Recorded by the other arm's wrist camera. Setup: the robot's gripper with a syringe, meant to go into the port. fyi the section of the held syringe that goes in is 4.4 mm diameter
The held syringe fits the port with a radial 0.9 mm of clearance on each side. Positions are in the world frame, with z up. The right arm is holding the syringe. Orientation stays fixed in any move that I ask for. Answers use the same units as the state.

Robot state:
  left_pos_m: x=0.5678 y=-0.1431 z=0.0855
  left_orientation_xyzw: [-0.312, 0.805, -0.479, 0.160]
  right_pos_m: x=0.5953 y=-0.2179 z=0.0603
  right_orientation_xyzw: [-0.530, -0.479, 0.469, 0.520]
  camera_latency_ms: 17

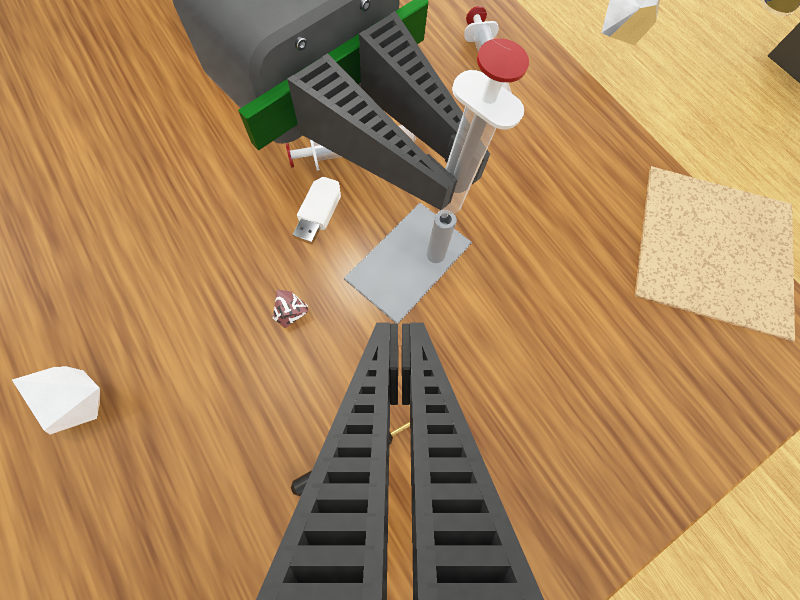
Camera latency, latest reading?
17 ms
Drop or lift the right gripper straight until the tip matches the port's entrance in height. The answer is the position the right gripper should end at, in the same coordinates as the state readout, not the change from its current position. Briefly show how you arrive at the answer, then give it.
Now at x=0.5953 y=-0.2179 z=0.0603
Move by x=0.0000 y=0.0000 z=-0.0036
x: 0.5953 + 0.0000 = 0.5953
y: -0.2179 + 0.0000 = -0.2179
z: 0.0603 - 0.0036 = 0.0567
Answer: x=0.5953 y=-0.2179 z=0.0567
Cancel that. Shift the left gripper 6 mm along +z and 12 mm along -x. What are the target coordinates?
x=0.5558 y=-0.1431 z=0.0915
